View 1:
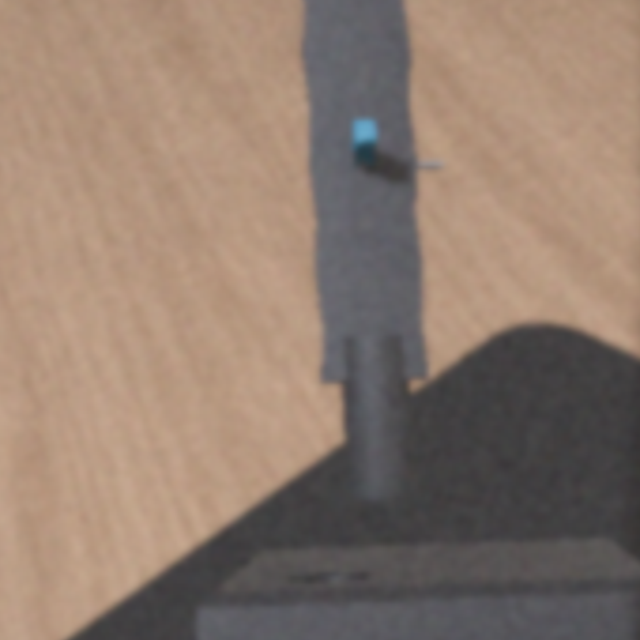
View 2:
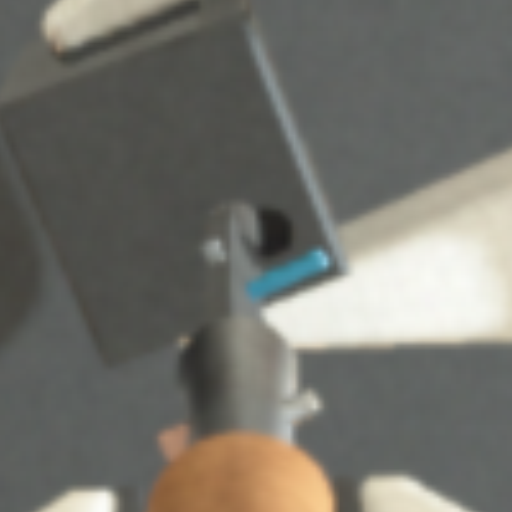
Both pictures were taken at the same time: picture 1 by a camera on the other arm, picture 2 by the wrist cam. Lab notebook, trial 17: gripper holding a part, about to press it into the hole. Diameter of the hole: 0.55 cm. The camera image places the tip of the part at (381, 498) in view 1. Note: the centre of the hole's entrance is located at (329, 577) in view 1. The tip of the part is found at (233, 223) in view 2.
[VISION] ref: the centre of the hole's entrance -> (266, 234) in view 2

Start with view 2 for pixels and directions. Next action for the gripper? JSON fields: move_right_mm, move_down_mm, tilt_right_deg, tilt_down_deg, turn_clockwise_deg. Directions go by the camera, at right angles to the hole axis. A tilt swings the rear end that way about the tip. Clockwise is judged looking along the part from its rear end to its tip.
{"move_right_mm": 3.5, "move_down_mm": 2.5, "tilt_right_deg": 1, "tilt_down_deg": -2, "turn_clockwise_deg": 0}
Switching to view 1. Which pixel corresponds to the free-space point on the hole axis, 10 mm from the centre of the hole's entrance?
(325, 431)
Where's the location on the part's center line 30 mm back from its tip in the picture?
(357, 73)
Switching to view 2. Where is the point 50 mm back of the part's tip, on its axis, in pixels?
(238, 408)
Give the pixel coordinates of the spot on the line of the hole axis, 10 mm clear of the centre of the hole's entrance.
(270, 258)
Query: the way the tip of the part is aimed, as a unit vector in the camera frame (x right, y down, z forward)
[-0.08, -0.27, 0.96]
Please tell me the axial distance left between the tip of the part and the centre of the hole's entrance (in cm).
0.51 cm
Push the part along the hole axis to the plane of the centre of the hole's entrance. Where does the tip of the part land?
(232, 211)
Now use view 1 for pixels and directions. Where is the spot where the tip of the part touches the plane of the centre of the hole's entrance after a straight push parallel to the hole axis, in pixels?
(384, 571)
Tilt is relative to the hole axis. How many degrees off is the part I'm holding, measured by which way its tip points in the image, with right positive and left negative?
2°
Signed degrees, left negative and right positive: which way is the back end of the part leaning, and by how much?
-2°
